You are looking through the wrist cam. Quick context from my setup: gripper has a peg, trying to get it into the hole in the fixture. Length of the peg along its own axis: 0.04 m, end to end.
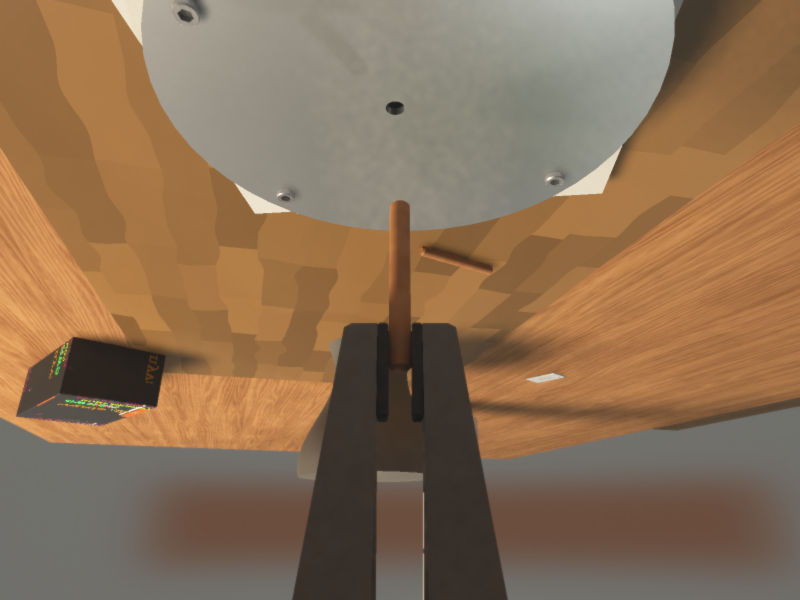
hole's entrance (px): [395, 108]
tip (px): [399, 203]
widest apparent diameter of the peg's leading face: 13 px
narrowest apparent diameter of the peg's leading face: 8 px
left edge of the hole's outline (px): [385, 108]
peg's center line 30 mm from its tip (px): [399, 325]
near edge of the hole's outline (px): [395, 101]
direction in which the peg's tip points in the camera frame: [0.00, -0.90, 0.44]
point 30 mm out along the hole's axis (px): [394, 213]
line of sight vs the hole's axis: 48°
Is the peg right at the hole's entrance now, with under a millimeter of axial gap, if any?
no
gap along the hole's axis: 28 mm
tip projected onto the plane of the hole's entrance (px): [399, 106]
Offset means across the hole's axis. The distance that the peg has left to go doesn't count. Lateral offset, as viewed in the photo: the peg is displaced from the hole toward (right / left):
Right
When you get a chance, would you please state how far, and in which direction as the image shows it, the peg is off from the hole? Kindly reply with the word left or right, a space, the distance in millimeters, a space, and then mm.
right 1 mm
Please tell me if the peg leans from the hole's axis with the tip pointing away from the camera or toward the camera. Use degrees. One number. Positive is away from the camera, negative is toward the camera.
4
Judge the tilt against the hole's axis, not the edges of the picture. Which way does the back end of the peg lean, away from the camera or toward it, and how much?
Toward the camera, 4 degrees.
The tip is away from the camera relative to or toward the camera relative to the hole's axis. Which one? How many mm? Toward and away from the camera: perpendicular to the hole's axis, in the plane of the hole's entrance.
0 mm
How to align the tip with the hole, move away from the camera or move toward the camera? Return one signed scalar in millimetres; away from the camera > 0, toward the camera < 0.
0
